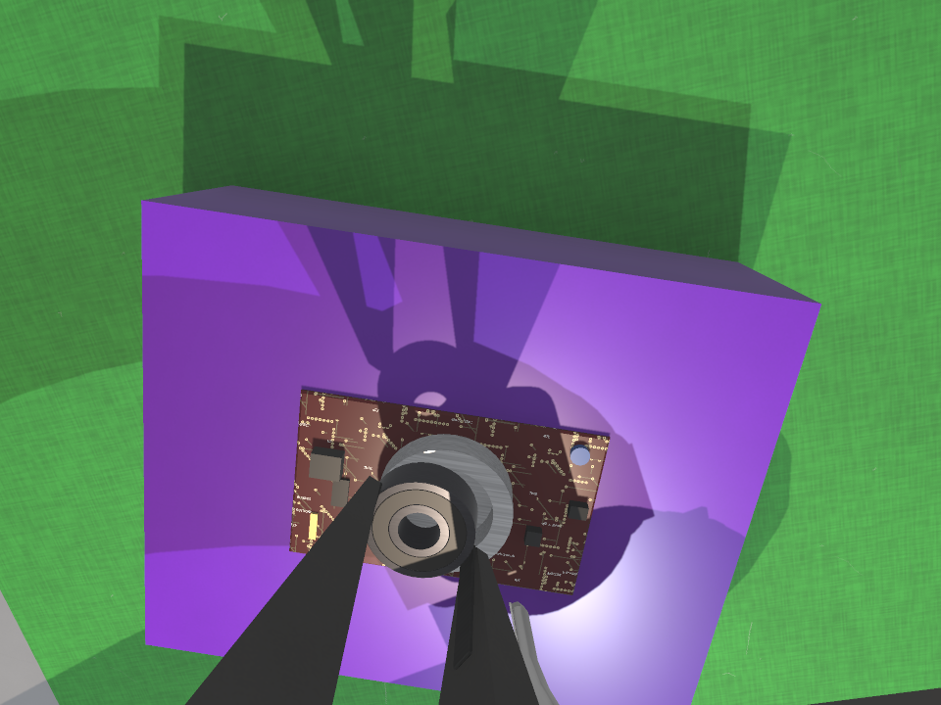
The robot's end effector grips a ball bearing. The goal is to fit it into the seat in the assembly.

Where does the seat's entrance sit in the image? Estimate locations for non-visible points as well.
(443, 513)
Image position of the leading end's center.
(424, 510)
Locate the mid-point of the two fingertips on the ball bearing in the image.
(422, 521)
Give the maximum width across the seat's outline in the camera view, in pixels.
100
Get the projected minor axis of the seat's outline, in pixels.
86
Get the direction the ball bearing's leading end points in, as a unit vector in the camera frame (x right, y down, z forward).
[0.09, -0.32, 0.94]
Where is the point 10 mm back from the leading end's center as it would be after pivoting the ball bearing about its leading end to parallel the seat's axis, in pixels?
(420, 528)
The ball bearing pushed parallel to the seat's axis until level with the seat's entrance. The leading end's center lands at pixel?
(429, 482)
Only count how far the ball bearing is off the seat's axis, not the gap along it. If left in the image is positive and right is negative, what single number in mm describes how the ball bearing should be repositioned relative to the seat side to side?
-6.1 mm
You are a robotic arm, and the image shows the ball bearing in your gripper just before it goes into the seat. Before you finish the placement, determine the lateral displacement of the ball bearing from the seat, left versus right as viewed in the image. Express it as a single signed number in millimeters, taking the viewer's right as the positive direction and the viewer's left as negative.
-6.1 mm
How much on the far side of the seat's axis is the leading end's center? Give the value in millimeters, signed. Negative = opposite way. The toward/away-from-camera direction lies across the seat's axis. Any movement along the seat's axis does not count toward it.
-10.6
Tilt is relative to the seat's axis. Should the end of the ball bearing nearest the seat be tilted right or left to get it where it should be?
left
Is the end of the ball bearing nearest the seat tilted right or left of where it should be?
right
